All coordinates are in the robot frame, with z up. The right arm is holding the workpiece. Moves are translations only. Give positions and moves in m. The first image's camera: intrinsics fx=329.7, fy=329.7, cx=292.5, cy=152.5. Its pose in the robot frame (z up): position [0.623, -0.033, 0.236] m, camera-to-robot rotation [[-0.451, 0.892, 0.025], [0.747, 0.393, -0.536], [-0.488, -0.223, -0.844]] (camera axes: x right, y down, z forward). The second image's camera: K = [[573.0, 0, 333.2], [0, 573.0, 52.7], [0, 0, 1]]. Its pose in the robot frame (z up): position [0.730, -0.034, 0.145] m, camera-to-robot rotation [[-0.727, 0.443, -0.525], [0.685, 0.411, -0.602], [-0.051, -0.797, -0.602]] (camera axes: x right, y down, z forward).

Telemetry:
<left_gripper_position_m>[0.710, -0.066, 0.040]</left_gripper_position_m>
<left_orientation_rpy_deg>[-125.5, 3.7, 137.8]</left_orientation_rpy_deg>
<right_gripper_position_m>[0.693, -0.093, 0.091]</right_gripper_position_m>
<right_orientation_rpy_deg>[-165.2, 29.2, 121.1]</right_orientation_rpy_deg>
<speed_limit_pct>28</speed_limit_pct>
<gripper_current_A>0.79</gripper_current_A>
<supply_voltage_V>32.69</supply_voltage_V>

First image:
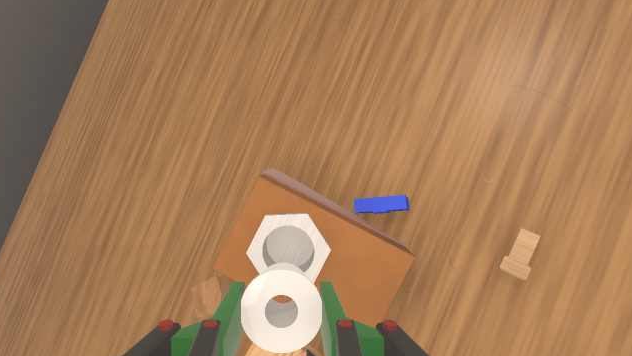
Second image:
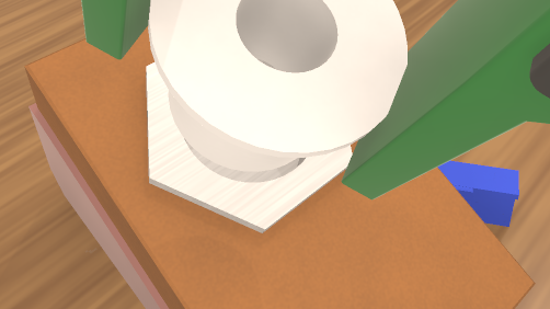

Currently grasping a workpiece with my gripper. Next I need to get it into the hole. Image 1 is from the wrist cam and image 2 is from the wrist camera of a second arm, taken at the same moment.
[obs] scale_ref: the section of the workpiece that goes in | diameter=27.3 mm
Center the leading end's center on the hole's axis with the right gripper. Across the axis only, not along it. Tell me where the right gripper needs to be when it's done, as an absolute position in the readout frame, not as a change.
[0.683, -0.097, 0.093]
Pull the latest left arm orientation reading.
[-125.5, 3.7, 137.8]
